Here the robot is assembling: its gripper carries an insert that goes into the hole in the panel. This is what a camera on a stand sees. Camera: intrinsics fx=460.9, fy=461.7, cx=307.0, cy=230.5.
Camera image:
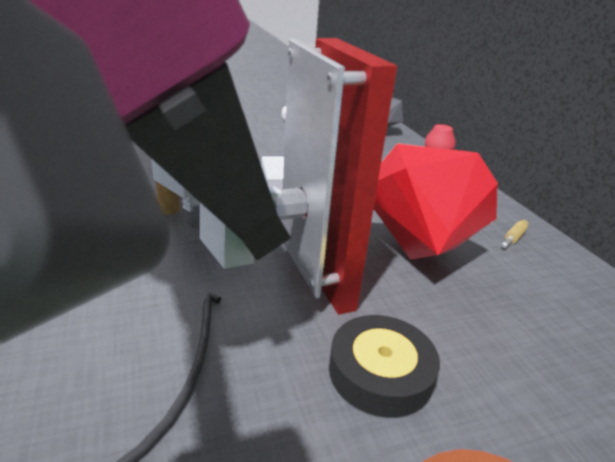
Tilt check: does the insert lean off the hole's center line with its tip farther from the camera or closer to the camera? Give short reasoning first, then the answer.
If it were straight, the insert would be seen about 71° from end-on
It's seen about 61° from end-on
Its back end leans 71 - 61 = 10° closer to the camera, so its tip points farther from the camera
So: Farther
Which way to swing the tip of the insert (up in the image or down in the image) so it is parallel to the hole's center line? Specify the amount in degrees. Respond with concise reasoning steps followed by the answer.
Tip at (301, 202)
30 mm back along its center line: (243, 209)
If it were straight, that would be at (240, 209)
The difference has a component of 0.1 px up in the image
At about 2.18 px/mm, that's 0.1 / 2.18 = 0.0 mm
Its back end leans asin(0.0 / 30) = 0° that way
So: 0°
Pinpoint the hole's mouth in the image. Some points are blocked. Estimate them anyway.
(302, 203)
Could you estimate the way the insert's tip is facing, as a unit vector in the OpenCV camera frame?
[0.86, -0.13, 0.49]
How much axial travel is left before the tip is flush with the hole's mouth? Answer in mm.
1.2 mm
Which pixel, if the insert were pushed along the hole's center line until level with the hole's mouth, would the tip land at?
(303, 202)
